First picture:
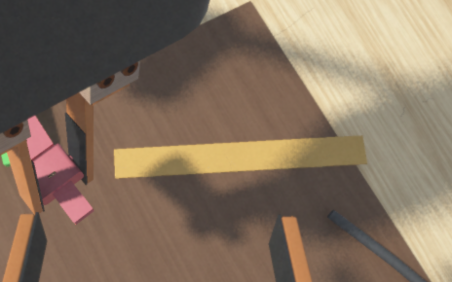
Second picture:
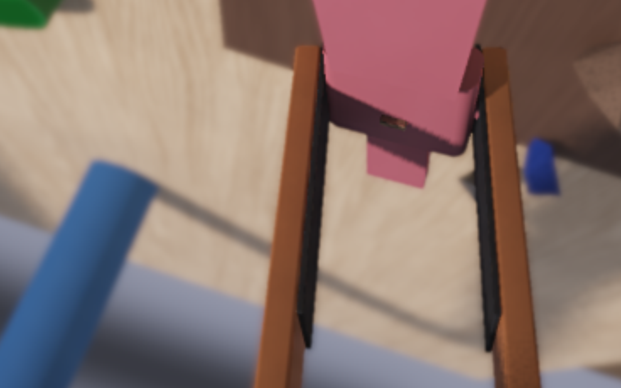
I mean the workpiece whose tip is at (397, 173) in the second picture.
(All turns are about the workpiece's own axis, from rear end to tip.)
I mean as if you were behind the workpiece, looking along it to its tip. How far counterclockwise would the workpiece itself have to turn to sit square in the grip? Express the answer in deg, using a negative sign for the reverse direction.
15
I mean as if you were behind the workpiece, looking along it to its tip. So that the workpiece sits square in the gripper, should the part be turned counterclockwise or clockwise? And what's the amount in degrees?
Counterclockwise, 15°
